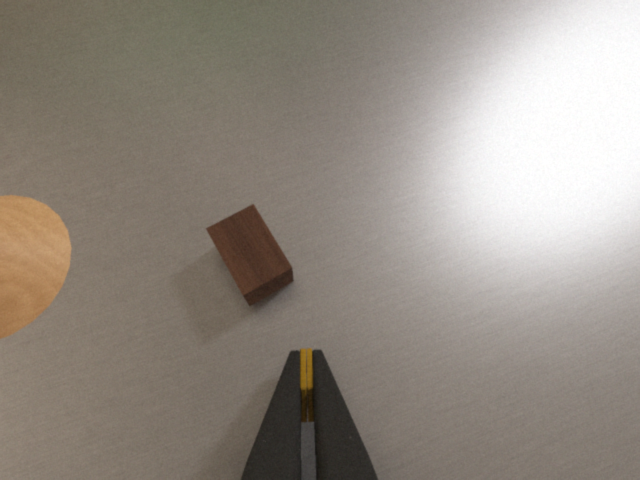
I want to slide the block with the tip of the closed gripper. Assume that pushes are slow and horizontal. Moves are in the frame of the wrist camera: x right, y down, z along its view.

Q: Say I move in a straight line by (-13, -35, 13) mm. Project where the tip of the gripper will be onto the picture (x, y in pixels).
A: (277, 272)

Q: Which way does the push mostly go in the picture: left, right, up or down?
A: up

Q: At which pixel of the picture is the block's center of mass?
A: (251, 255)

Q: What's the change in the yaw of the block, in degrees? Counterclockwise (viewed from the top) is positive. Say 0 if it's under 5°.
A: 11

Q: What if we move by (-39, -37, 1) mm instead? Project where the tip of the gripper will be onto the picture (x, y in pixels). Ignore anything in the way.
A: (209, 270)

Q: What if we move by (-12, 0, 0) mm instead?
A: (275, 363)
